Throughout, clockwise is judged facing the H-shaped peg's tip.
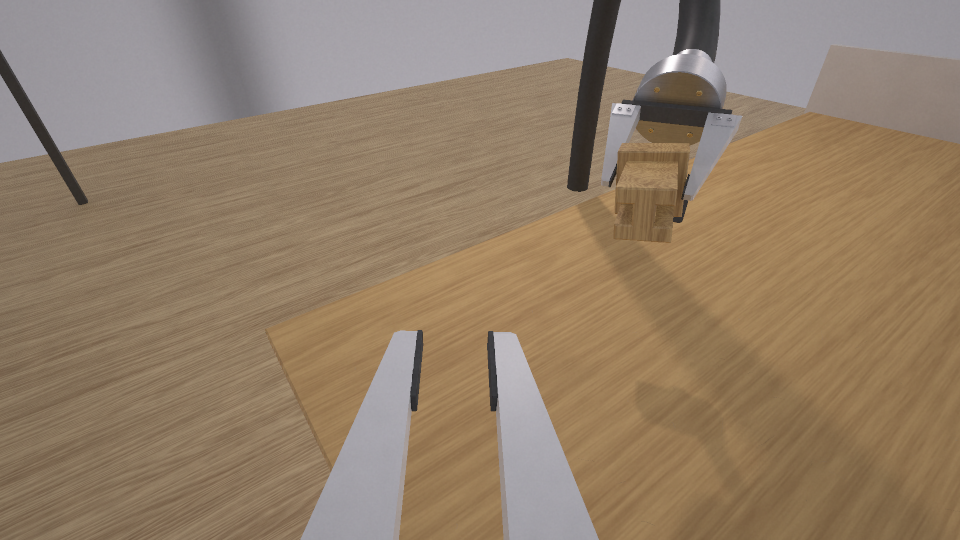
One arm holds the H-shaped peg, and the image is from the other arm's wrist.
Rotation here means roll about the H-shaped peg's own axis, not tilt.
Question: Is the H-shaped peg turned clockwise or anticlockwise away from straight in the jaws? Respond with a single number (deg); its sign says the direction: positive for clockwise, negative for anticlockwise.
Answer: -6.6

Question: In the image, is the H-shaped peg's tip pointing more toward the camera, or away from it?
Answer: toward
